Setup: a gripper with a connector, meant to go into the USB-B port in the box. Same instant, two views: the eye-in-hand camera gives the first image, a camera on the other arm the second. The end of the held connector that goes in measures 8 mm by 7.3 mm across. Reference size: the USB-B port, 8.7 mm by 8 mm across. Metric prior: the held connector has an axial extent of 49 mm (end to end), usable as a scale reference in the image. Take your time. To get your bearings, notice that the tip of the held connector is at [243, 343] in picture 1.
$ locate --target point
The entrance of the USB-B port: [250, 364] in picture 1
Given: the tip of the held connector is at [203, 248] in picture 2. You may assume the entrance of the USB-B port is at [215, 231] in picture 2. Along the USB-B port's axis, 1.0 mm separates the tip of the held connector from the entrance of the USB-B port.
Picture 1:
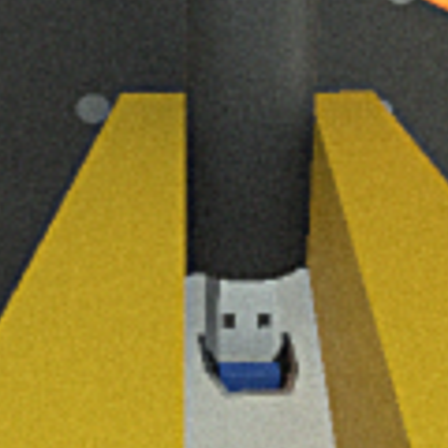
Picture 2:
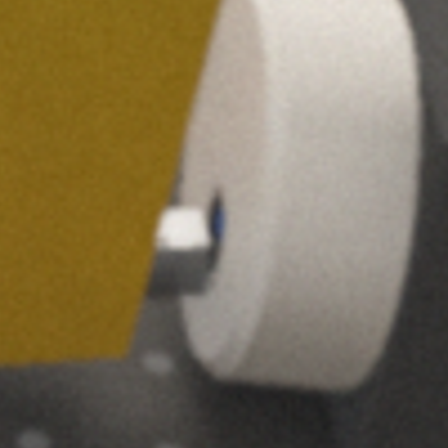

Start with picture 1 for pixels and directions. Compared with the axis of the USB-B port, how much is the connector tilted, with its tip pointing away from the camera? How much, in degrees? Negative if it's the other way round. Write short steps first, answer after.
Tip at [243, 343]
30 mm back along its center line: [250, 93]
If it were straight, that would be at [287, 112]
The difference has a component of 16.2 px away from the camera
At about 5.44 px/mm, that's 16.2 / 5.44 = 3.0 mm
Its rear end leans asin(3.0 / 30) = 6° that way, so its tip points towards the camera
So: -6
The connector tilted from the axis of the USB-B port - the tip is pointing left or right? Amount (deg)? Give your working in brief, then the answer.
Tip at [243, 343]
30 mm back along its center line: [250, 93]
If it were straight, that would be at [287, 112]
The difference has a component of 40.7 px left
At about 10.58 px/mm, that's 40.7 / 10.58 = 3.8 mm
Its rear end leans asin(3.8 / 30) = 7° that way, so its tip points right
So: Right, 7°
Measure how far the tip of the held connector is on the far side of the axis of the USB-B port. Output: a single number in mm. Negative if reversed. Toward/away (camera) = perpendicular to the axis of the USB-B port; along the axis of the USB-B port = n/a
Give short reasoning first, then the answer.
Picture 1: tip at [243, 343], USB-B port at [250, 364]
Picture 2: tip at [203, 248], USB-B port at [215, 231]
Let g be the gap along the axis, d the offset away from picture 1's camera, and s the offset to the right in picture 1
s ≈ -1.2 mm
In picture 1 it looks 2.1 mm out along the axis: 0.72 g + 0.7 d = 2.1
In picture 2 it looks 1.2 mm out along the axis: 0.98 g + 0.17 d + 0.12 s = 1.2
Solving: g = 1.0 mm, d = 1.9 mm
So: 1.9
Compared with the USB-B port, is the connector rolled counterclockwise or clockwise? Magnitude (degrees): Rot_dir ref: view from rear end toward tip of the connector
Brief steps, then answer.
Across its tip, its midline runs from [206, 343] to [280, 342]
Matched to the USB-B port, that would run from [206, 346] to [280, 339]
So it's rolled about 7° clockwise
So: Clockwise, 7°
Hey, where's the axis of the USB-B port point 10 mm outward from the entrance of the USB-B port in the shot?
[264, 296]
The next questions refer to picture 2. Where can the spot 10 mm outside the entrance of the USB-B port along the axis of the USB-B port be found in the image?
[132, 222]
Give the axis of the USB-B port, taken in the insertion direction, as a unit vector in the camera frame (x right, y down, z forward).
[0.99, 0.12, 0.10]
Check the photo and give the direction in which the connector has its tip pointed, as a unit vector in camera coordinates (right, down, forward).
[0.99, -0.05, 0.11]
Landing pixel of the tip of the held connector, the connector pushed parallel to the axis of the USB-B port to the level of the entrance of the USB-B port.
[211, 249]
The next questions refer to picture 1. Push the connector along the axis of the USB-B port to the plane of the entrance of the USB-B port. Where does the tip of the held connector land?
[242, 349]
